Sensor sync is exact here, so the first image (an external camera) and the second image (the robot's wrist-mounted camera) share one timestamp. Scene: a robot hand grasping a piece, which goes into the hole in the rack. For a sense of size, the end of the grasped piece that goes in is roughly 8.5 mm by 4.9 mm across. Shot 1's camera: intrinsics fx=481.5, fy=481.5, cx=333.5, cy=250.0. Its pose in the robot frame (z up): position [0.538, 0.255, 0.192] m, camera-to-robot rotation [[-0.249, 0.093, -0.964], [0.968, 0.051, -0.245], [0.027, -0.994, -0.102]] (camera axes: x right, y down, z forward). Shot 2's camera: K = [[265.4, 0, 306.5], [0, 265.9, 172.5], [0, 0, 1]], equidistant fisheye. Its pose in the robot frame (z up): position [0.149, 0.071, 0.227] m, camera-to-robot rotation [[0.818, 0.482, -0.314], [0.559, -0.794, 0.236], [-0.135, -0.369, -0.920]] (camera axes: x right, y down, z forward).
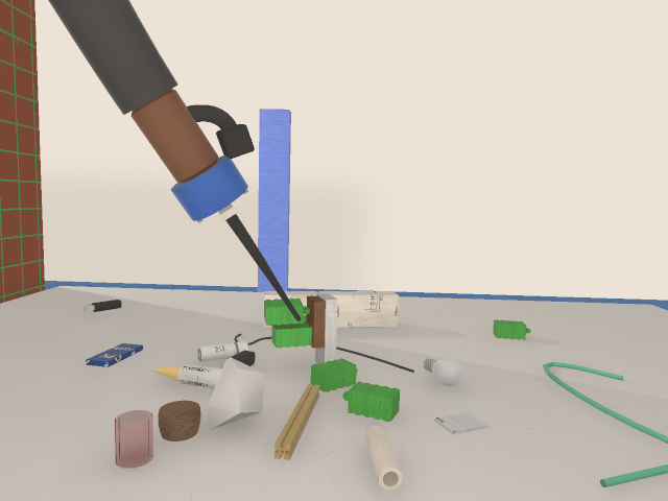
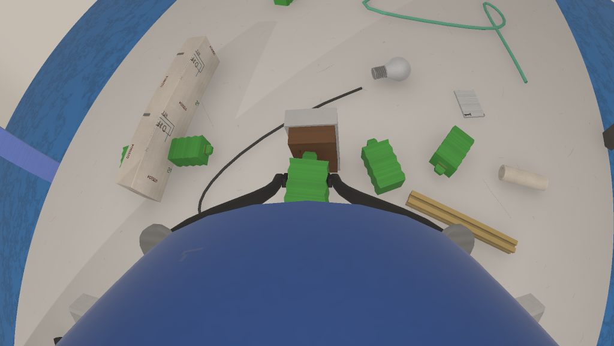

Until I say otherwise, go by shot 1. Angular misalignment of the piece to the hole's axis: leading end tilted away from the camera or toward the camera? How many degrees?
Toward, 5 degrees
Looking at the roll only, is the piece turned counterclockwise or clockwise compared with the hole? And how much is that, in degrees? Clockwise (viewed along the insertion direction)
Unclear from this view: somewhere between 27 degrees clockwise and 1 degree counterclockwise. I'd look again from closer, or from another side.
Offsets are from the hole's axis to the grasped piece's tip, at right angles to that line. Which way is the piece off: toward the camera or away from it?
Toward the camera, 1.4 mm.
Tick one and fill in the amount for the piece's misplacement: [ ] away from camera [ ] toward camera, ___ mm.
Toward camera, 1.4 mm
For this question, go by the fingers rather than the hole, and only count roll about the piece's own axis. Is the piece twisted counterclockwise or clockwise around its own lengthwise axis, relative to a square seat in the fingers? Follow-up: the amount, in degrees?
Can't tell exactly from this view: somewhere between 24 degrees clockwise and 5 degrees counterclockwise. I'd look again from closer, or from another side.
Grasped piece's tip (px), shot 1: (309, 310)
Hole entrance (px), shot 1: (309, 309)
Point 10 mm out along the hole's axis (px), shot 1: (299, 310)
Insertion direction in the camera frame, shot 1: [0.95, -0.01, 0.32]
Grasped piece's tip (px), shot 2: (310, 153)
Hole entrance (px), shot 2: (307, 152)
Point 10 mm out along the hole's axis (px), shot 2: (307, 167)
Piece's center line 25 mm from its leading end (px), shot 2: (305, 193)
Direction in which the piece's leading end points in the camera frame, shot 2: [0.10, -0.94, 0.33]
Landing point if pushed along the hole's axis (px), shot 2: (310, 152)
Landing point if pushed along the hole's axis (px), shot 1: (309, 310)
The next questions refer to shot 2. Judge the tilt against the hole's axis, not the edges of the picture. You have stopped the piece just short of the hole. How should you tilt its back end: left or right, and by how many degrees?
Right, 4°
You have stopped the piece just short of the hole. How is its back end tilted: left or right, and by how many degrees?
Left, 4°
